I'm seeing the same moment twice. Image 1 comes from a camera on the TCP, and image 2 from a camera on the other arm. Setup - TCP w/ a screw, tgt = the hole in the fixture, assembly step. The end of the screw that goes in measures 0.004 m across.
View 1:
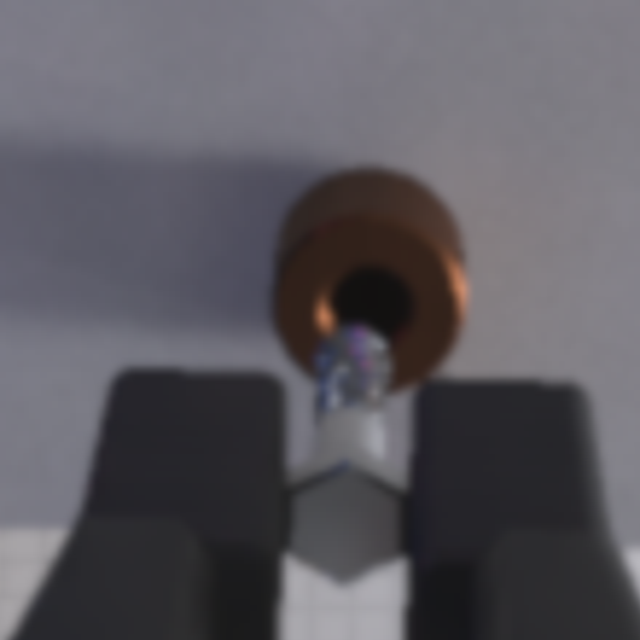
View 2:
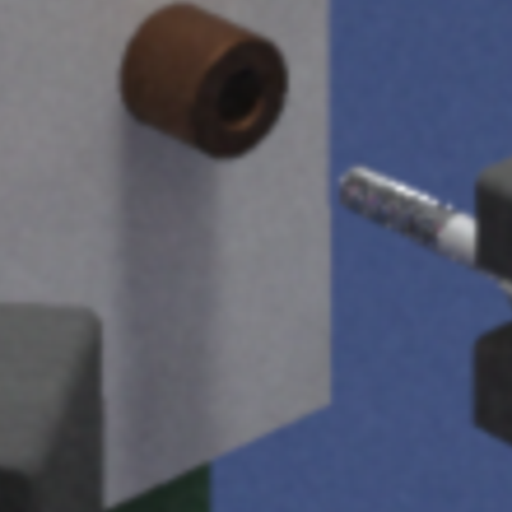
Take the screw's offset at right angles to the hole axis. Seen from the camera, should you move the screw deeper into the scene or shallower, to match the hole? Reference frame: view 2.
Deeper
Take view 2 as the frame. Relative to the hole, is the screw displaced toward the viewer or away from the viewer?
Toward the viewer
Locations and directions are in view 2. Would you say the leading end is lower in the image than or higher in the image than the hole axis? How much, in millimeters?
2.8 mm lower
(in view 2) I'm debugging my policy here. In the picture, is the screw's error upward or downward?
Downward
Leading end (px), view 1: [351, 358]
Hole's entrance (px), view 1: [368, 308]
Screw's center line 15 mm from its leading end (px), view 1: [348, 453]
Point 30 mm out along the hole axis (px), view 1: [363, 485]
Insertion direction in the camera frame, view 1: [0.02, -0.33, 0.94]
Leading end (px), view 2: [353, 187]
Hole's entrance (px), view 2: [241, 99]
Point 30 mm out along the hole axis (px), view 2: [464, 205]
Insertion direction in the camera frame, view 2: [-0.71, -0.35, 0.62]
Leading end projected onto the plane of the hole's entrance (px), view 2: [212, 118]
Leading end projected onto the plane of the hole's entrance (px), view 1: [355, 254]
